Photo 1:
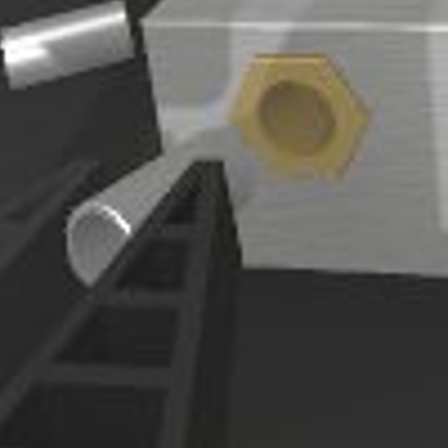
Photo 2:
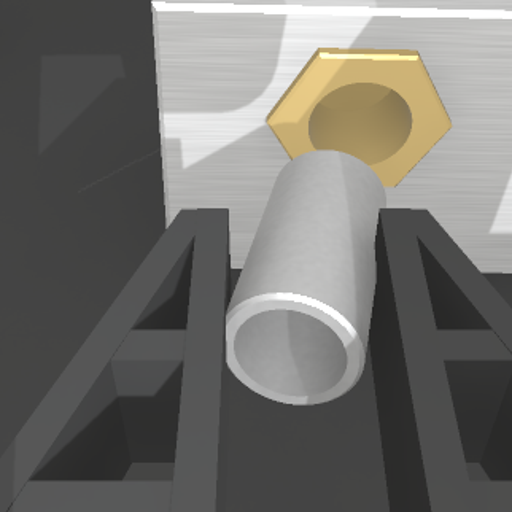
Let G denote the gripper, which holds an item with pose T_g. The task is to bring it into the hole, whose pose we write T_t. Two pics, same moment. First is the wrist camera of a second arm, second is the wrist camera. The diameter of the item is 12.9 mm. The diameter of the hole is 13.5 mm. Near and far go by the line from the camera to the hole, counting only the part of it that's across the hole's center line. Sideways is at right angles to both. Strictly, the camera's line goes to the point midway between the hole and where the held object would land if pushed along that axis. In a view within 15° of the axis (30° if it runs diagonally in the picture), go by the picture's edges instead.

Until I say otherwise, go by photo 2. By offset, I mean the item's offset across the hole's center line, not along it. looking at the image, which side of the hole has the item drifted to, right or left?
left
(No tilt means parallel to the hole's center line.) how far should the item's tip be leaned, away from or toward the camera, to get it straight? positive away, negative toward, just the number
-10°
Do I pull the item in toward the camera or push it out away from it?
Push it out away from the camera, 2.0 mm.
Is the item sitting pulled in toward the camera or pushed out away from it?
Pulled in toward the camera, 2.0 mm.
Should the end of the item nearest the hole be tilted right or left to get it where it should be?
left
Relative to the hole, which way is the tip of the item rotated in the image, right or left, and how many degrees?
Right, 10 degrees
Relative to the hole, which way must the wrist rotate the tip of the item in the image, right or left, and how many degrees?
Left, 10 degrees
